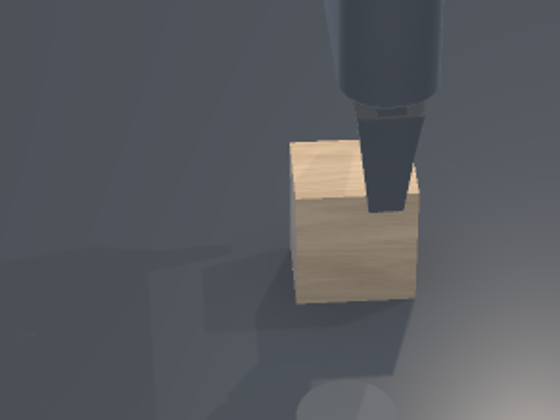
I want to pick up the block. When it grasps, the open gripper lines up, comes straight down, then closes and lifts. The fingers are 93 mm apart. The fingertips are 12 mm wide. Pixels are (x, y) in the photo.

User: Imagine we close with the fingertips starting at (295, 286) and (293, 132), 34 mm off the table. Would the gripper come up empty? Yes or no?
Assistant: No
